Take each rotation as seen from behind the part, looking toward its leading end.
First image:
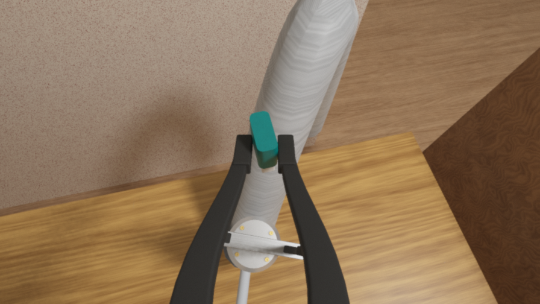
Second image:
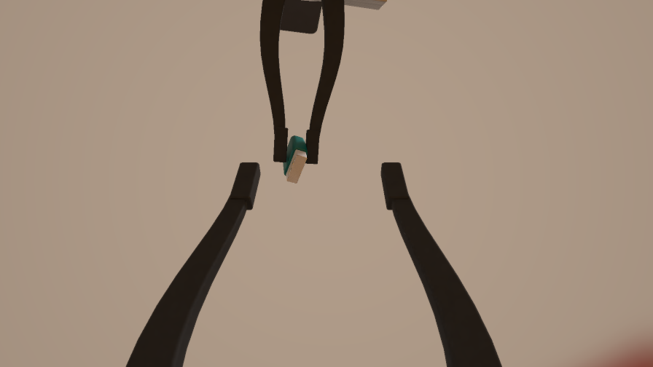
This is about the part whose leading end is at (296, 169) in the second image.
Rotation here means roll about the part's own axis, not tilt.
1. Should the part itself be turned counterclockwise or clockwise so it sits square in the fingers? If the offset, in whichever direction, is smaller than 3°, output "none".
Clockwise
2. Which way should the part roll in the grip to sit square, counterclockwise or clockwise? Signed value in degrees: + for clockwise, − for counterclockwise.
14
